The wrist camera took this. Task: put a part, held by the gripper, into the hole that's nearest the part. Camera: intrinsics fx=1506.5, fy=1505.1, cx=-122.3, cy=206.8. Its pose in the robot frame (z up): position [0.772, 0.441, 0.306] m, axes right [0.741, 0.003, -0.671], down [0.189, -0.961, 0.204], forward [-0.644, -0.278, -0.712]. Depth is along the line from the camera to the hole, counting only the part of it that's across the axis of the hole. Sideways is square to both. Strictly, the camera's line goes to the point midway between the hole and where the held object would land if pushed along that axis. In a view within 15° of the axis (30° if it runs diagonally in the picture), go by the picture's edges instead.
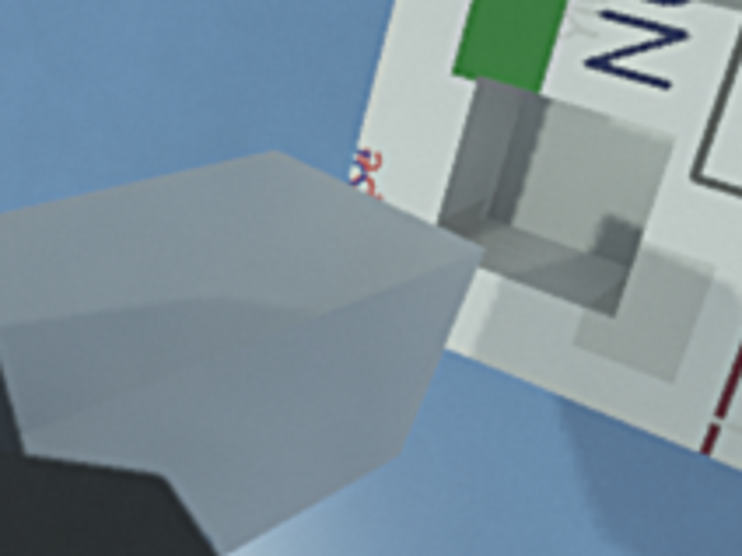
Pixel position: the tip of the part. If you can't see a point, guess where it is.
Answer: (340, 298)
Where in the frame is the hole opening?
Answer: (545, 195)
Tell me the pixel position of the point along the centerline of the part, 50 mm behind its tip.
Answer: (142, 376)
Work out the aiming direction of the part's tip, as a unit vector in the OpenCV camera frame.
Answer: [0.69, -0.14, 0.71]
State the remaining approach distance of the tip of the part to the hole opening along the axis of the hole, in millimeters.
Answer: 78.1 mm
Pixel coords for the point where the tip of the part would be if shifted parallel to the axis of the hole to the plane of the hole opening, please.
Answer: (536, 191)
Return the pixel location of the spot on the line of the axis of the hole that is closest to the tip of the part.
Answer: (351, 304)
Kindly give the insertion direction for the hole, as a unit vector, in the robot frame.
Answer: [0.00, 0.00, -1.00]
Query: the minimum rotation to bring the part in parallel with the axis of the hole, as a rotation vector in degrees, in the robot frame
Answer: [3, 2, 0]
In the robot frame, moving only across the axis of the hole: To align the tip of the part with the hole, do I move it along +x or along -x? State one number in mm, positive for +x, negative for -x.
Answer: 1.6
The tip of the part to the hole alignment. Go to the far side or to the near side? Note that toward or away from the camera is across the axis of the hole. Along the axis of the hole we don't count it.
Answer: near side
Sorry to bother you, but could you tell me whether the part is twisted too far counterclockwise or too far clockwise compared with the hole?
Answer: Clockwise
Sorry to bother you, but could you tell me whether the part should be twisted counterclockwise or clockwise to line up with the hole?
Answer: Counterclockwise
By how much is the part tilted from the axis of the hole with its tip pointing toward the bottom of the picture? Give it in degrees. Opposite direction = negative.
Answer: 4
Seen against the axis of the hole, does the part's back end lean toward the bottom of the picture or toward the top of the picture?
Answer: up
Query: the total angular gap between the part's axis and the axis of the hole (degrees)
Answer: 4°
